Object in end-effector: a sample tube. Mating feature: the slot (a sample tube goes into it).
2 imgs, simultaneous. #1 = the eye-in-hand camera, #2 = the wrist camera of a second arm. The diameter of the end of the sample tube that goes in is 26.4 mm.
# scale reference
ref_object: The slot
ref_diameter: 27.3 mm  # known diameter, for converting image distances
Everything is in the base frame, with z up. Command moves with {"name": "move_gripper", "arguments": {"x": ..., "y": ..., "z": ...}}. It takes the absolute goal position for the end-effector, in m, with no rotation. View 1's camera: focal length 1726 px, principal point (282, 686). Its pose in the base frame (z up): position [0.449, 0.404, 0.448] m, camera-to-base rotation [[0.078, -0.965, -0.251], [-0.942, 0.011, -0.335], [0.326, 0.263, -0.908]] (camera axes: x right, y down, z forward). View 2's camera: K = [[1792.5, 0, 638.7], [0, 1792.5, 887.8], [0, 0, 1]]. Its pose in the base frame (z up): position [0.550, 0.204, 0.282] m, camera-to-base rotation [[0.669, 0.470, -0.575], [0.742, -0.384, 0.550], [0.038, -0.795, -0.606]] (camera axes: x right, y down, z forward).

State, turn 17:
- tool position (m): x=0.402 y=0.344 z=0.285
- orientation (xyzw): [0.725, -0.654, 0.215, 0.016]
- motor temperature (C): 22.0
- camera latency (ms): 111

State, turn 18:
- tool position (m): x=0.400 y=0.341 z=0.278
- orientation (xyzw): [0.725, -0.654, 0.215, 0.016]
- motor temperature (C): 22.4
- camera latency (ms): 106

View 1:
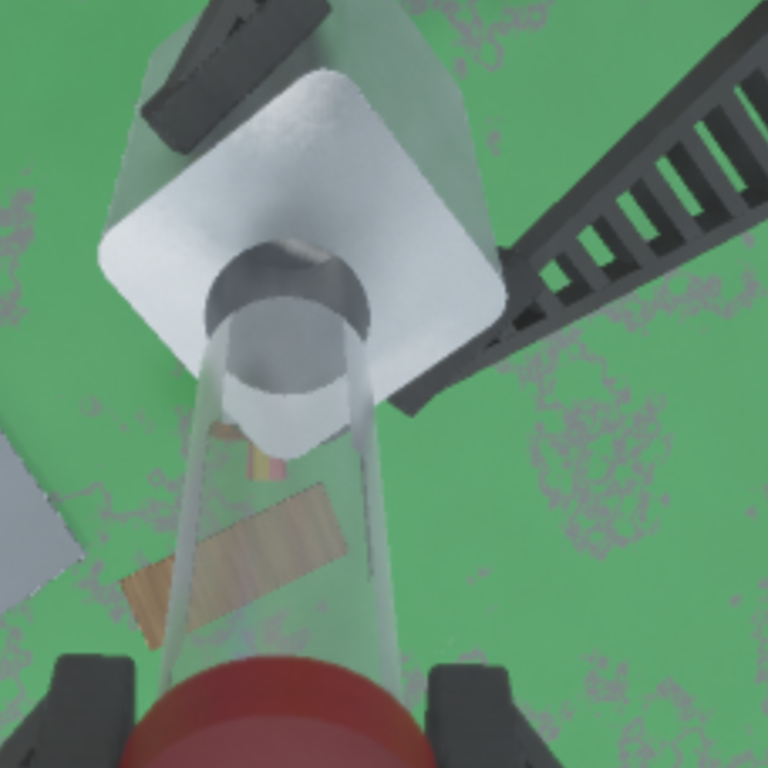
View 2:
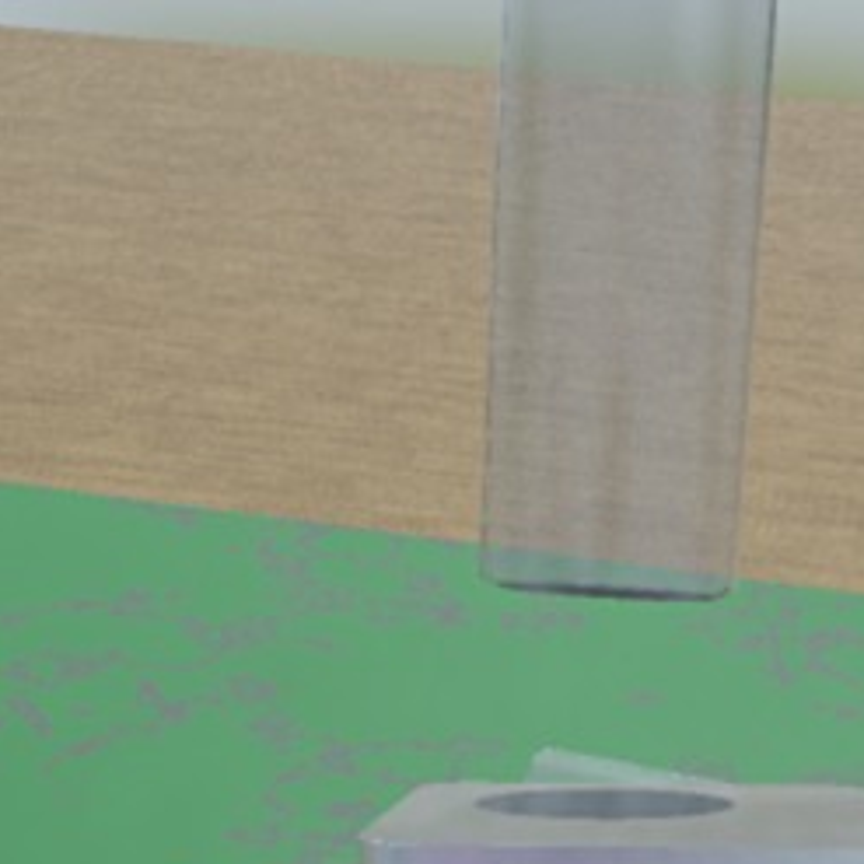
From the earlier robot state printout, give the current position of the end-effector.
x=0.400 y=0.341 z=0.278
